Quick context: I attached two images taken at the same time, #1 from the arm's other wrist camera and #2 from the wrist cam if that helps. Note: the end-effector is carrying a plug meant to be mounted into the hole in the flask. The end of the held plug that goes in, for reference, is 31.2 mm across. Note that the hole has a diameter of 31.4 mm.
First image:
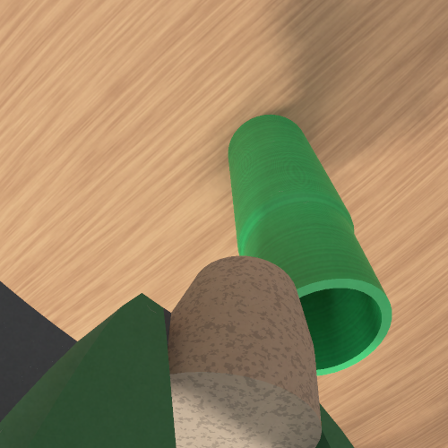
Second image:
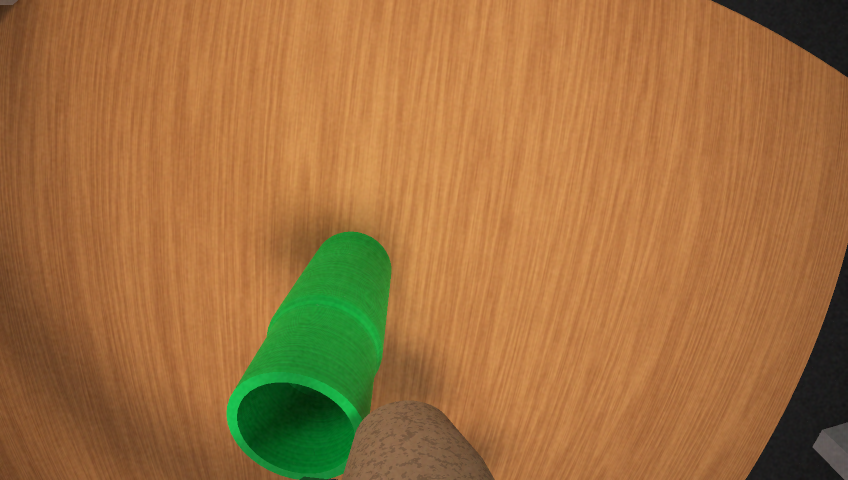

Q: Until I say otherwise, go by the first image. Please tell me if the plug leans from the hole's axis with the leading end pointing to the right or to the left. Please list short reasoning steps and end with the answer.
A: Leading end at [244, 298]
30 mm back along its center line: [226, 400]
If it were straight, that would be at [254, 402]
The difference has a component of 26.8 px to the left
At about 5.62 px/mm, that's 26.8 / 5.62 = 4.8 mm
Its tail end leans asin(4.8 / 30) = 9° that way, so its leading end points to the right
=> right
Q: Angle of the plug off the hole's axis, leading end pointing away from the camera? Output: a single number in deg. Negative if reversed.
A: 3
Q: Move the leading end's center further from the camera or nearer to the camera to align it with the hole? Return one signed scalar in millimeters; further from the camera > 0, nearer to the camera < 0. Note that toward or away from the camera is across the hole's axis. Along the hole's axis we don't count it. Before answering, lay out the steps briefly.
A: The first image: leading end at [244, 298], hole at [325, 332]
The second image: leading end at [404, 442], hole at [294, 431]
Let g be the gap along the axis, d the offset away from the first image's camera, and s the offset to the right in the first image
s ≈ -17.6 mm
In the first image it looks -13.1 mm out along the axis: 0.74 g + 0.67 d + 0.06 s = -13.1
In the second image it looks 25.7 mm across the axis (right is positive): -0.97 d - 0.24 s = 25.7
Solving: g = 3.8 mm, d = -22.1 mm
=> 22.1
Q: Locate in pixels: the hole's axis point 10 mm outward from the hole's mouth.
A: [333, 359]
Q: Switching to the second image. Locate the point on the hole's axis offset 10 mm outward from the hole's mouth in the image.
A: [285, 458]
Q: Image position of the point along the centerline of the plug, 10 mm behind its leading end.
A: [410, 468]
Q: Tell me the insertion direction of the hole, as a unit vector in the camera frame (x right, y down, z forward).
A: [-0.02, -0.27, 0.96]
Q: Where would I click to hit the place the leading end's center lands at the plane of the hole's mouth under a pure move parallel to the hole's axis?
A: [404, 432]
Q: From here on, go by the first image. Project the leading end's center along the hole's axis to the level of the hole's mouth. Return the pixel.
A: [242, 287]
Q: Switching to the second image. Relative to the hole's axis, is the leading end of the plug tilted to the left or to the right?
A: left
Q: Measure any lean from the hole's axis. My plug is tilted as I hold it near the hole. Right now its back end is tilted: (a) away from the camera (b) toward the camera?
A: b
